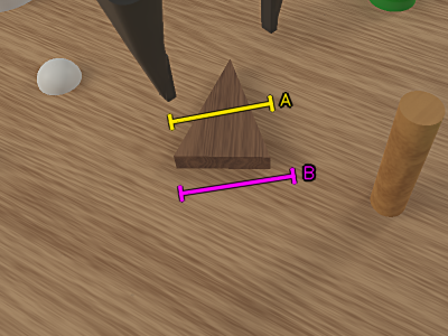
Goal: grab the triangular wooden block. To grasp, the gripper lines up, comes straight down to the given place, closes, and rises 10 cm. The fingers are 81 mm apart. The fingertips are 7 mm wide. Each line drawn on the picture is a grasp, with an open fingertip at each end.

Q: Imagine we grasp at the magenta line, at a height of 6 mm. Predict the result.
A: The fingers miss it, and close on air.
